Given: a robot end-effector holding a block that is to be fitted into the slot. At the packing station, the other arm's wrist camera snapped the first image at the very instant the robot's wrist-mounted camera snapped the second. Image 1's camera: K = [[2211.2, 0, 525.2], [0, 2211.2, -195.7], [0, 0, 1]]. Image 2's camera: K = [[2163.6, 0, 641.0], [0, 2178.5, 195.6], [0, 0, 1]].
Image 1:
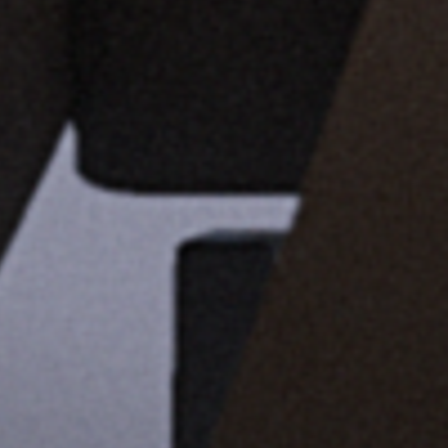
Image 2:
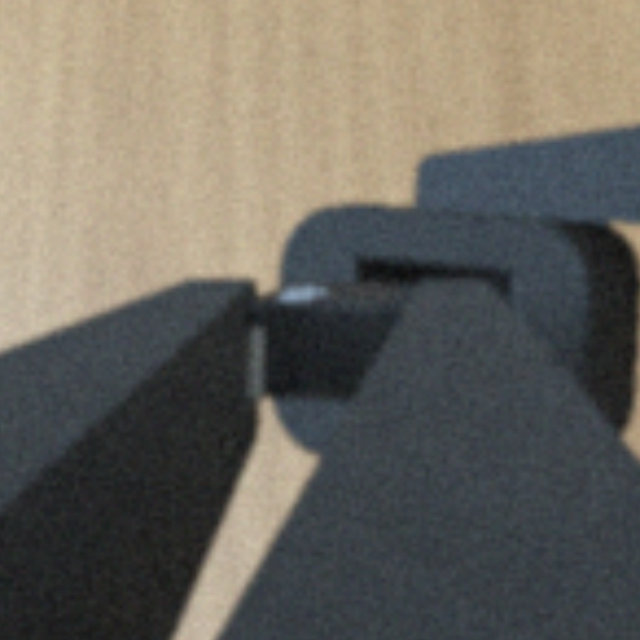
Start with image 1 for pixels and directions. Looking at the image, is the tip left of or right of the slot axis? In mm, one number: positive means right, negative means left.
0.9

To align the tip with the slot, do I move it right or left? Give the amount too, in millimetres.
Left, 0.9 mm

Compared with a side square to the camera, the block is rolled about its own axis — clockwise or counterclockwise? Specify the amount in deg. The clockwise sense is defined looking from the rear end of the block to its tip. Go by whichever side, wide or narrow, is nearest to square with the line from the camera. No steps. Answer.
Counterclockwise, 10.4 degrees

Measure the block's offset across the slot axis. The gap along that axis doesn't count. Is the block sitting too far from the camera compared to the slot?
Yes

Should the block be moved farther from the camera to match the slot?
No

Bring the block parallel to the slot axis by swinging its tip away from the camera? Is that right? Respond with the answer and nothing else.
No

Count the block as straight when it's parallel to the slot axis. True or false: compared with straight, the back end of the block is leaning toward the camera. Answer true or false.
true

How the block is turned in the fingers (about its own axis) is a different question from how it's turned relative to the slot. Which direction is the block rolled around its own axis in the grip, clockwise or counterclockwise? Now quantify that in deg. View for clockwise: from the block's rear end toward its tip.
0.0 degrees

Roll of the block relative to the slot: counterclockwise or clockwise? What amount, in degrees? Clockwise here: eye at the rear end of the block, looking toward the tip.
Counterclockwise, 3.1 degrees

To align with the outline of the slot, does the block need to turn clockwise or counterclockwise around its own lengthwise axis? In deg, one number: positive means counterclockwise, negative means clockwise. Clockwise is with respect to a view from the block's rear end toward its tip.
-3.1
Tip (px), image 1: (239, 234)
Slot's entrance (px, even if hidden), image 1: (225, 131)
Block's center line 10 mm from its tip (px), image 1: (237, 353)
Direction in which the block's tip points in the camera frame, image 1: [0.00, -0.99, 0.12]
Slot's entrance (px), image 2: (432, 317)
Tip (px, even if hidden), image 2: (367, 326)
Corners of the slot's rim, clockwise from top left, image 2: (360, 259), (512, 272), (505, 376), (353, 362)
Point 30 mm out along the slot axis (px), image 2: (305, 334)
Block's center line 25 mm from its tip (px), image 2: (334, 347)
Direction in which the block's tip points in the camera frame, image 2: [-0.02, -0.01, 1.00]
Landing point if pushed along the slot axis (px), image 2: (406, 320)
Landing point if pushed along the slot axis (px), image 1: (236, 121)

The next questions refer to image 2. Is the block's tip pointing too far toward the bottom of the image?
No

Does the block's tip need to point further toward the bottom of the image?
Yes
